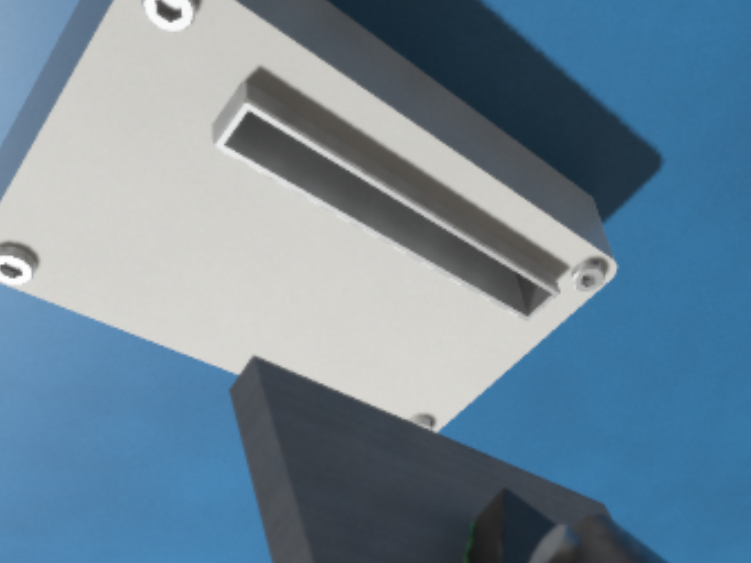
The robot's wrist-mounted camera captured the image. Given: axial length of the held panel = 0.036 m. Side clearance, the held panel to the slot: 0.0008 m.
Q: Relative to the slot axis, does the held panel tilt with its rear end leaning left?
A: No
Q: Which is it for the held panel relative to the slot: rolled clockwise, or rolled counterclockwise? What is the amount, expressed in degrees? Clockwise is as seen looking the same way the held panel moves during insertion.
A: Clockwise, 1 degree
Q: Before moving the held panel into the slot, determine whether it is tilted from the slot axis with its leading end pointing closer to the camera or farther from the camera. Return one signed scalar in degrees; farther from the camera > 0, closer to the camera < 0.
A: 9
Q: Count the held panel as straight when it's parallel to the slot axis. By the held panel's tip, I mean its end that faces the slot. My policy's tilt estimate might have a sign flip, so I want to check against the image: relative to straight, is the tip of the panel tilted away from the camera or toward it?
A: The tip is tilted away from the camera.
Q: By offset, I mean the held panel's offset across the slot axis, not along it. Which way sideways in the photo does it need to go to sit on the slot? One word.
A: right
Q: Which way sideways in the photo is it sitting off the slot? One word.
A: left
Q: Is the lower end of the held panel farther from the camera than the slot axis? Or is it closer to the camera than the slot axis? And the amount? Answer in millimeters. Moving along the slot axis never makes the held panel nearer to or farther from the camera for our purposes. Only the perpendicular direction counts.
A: Closer, 5 mm
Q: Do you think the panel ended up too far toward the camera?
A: Yes
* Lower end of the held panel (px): (446, 455)
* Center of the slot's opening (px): (409, 228)
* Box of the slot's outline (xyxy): [223, 110, 552, 316]
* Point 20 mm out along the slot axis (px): (424, 310)
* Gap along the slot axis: 53 mm
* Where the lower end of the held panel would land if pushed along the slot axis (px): (400, 208)
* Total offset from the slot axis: 5 mm
